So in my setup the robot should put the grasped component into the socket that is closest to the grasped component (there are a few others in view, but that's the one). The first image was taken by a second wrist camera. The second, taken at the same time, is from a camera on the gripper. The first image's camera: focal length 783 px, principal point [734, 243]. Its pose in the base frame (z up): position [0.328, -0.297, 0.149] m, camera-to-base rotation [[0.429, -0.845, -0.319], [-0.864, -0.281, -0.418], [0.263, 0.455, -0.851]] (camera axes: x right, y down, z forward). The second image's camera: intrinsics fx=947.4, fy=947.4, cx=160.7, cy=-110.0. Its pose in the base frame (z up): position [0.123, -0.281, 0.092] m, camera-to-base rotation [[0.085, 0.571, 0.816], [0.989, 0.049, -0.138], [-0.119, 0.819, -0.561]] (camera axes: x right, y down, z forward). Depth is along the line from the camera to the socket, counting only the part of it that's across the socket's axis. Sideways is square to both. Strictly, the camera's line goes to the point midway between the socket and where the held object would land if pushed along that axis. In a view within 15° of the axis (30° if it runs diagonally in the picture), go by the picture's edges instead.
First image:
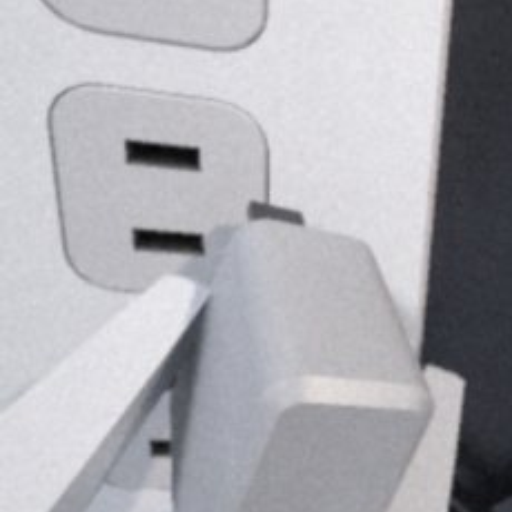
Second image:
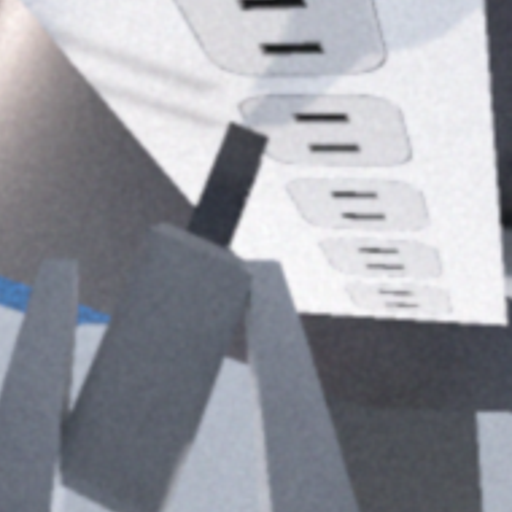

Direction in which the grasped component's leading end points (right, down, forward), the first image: [-0.53, -0.47, 0.71]
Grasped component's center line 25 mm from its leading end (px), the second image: [184, 302]
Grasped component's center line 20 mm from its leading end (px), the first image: [274, 329]
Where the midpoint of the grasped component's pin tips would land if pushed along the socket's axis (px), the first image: [264, 239]
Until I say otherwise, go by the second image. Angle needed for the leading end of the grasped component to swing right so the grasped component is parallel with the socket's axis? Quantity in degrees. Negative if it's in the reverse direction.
-17
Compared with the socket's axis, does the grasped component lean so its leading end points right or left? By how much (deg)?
17 degrees right
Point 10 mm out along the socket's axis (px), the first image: [137, 233]
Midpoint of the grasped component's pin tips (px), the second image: [247, 141]
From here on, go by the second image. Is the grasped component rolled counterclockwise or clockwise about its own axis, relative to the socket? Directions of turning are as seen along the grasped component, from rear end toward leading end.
Clockwise
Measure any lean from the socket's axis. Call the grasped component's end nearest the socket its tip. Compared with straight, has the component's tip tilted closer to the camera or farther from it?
Closer to the camera.
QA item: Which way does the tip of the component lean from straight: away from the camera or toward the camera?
The tip leans 3° toward the camera.
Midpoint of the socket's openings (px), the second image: [327, 133]
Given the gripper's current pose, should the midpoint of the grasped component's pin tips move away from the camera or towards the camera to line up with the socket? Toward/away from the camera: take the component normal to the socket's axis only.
Away
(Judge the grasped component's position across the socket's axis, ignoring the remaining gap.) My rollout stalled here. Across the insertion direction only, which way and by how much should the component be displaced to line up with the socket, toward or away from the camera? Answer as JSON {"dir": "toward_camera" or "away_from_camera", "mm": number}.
{"dir": "away_from_camera", "mm": 2}
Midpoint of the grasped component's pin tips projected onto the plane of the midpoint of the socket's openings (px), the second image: [248, 121]
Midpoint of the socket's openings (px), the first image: [166, 200]
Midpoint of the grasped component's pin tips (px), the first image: [258, 249]
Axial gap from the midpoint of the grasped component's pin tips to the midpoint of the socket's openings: 3 mm
